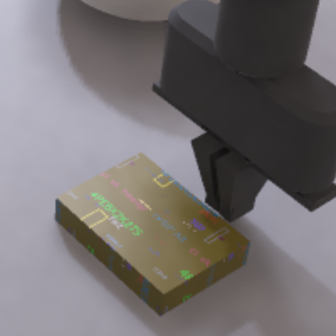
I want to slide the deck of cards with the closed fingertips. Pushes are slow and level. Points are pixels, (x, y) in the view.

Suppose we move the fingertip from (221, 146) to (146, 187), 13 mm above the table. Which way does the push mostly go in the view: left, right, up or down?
left

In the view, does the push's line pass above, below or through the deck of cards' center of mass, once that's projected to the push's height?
Above it

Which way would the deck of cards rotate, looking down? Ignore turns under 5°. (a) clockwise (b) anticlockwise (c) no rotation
b
